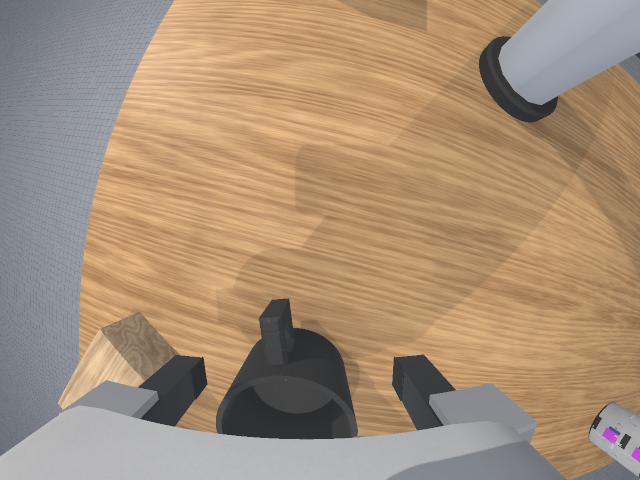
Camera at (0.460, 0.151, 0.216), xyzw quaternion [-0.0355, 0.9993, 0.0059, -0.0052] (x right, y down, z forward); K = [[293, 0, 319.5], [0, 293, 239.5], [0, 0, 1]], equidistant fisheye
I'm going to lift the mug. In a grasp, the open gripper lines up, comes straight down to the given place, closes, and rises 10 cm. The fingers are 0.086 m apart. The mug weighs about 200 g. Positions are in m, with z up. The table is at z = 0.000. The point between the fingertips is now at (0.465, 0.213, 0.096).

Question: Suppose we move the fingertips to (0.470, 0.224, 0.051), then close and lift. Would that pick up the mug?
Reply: Yes
